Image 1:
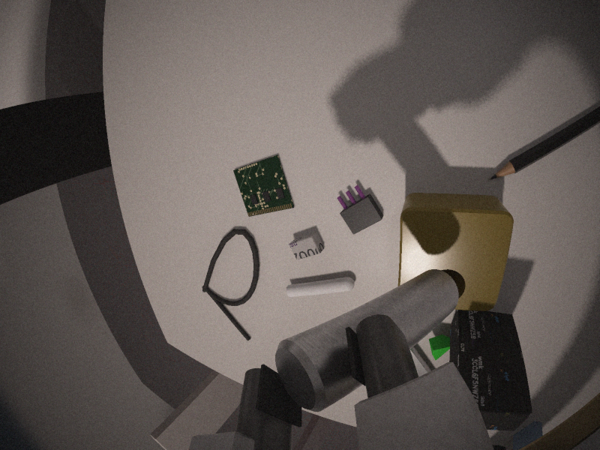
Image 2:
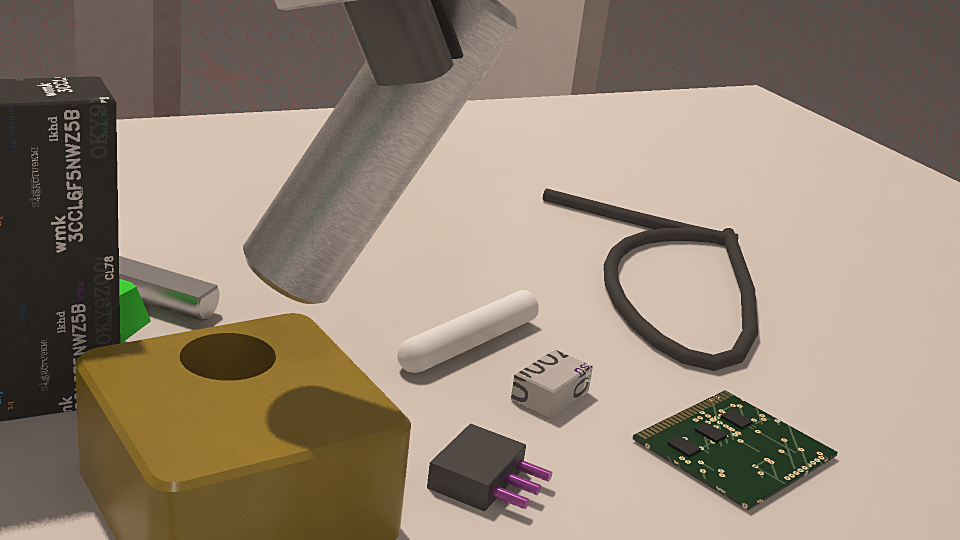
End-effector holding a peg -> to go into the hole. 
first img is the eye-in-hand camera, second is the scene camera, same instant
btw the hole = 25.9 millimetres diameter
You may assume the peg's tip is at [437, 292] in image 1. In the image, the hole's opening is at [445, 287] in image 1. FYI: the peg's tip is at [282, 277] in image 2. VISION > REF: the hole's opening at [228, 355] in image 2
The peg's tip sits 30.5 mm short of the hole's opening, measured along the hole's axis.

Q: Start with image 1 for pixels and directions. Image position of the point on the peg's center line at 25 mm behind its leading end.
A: [412, 310]

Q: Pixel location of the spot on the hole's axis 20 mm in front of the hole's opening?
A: [446, 306]

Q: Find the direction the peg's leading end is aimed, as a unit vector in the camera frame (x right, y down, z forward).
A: [0.82, -0.14, 0.55]

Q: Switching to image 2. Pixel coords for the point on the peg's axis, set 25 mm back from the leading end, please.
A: [335, 199]

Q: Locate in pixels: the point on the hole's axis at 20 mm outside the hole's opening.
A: [229, 291]

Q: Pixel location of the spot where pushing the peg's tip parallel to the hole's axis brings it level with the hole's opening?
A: [277, 379]

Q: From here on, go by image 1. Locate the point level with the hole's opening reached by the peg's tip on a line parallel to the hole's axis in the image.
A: [437, 263]

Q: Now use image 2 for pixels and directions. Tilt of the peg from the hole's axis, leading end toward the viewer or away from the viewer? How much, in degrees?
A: 3° toward

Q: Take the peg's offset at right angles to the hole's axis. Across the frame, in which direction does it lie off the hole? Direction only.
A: right

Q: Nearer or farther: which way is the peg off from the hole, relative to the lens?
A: Nearer

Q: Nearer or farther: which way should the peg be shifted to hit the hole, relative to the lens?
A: Farther

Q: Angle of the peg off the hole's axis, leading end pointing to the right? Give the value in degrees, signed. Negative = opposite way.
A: -29

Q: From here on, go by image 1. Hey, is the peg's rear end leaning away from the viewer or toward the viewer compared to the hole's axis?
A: Toward

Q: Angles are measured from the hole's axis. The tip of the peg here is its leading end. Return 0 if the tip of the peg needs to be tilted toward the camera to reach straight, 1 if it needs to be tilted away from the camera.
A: 0
